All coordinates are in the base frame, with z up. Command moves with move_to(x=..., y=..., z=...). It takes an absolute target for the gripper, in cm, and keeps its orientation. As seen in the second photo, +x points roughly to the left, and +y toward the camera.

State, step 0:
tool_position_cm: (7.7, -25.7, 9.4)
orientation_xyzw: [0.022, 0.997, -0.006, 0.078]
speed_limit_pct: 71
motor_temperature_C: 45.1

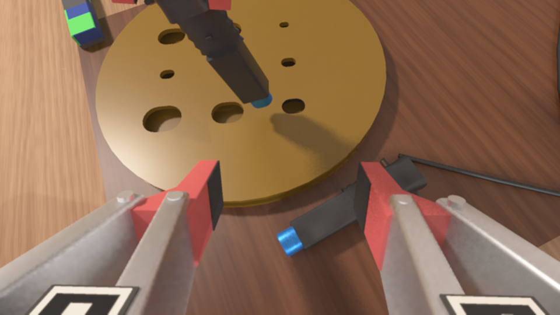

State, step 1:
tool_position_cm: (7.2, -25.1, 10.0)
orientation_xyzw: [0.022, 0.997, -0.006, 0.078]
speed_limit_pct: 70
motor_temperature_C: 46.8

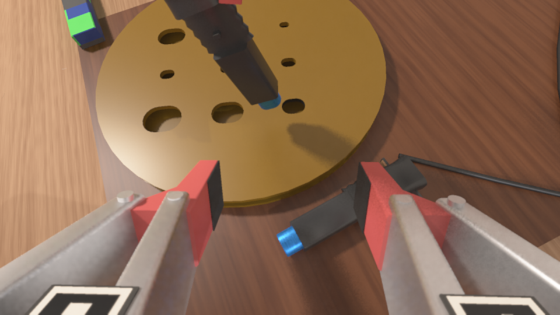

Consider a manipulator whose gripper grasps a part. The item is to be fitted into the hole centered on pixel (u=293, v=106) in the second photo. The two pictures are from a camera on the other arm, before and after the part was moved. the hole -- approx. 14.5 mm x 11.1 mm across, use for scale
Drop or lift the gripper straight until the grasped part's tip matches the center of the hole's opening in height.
move_to(x=7.2, y=-25.1, z=8.1)
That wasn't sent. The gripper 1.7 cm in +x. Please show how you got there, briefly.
Now at (7.2, -25.1, 10.0)
Move by (1.7, 0.0, 0.0)
x: 7.2 + 1.7 = 8.9
y: -25.1 + 0.0 = -25.1
z: 10.0 + 0.0 = 10.0
So: move_to(x=8.9, y=-25.1, z=10.0)
